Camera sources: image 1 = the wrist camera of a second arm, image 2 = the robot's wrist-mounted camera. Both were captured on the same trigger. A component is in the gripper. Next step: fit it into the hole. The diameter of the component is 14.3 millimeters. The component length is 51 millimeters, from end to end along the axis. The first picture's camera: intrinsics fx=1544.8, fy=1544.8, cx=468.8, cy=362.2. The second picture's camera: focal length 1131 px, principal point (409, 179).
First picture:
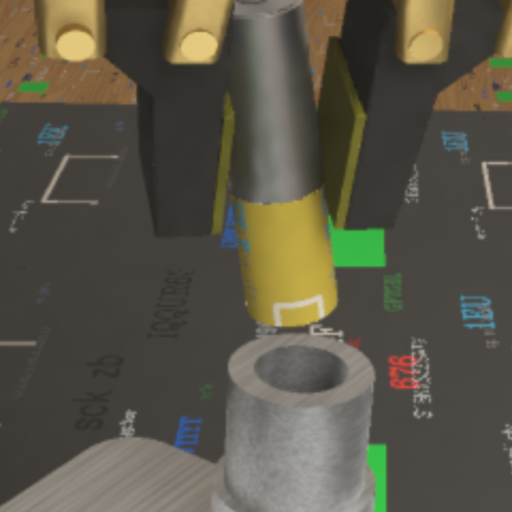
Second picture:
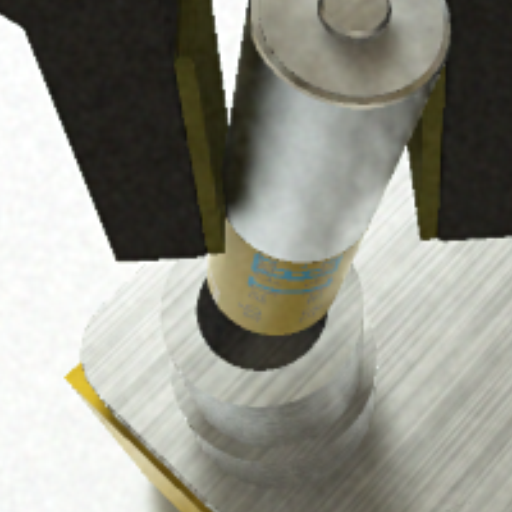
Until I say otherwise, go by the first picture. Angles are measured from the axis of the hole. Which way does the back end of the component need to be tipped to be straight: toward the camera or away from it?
The back end needs to be tipped away from the camera.
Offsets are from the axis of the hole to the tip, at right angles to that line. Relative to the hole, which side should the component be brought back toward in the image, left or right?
Right
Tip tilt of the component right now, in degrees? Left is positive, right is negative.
-9°
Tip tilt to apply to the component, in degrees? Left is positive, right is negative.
+9°
